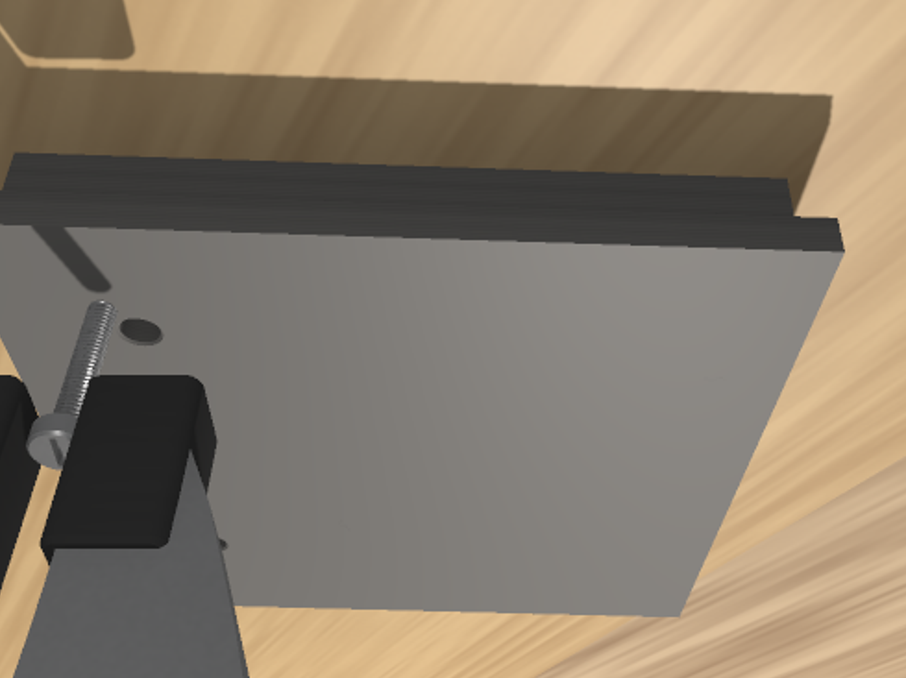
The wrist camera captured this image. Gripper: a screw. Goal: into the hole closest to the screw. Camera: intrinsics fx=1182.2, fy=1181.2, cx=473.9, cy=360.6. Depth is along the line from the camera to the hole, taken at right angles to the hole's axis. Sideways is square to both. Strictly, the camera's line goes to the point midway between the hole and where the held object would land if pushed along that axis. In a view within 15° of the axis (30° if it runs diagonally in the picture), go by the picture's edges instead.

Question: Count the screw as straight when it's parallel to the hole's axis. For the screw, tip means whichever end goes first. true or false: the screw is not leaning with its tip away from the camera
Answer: false
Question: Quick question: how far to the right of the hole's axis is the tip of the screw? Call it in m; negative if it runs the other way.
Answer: -0.0041
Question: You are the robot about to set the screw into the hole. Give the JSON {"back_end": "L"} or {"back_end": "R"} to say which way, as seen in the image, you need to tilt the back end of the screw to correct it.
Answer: {"back_end": "R"}
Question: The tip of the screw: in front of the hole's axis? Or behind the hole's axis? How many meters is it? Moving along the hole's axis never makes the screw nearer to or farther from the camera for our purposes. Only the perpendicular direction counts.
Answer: 0.0053 m in front
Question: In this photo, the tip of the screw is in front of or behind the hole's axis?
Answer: In front
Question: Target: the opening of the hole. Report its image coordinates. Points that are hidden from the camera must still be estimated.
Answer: [139, 332]
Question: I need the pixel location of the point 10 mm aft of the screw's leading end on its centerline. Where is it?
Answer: [80, 382]
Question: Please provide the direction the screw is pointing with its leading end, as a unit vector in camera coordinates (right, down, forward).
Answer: [0.00, -0.72, 0.69]
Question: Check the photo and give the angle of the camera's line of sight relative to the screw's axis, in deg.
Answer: 46
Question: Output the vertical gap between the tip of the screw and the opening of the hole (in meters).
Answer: 0.0019
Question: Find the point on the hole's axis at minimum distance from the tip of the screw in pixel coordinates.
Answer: [136, 347]
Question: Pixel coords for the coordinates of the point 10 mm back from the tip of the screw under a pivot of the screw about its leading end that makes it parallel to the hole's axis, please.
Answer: [83, 392]
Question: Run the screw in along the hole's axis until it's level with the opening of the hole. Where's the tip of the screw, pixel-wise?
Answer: [106, 295]
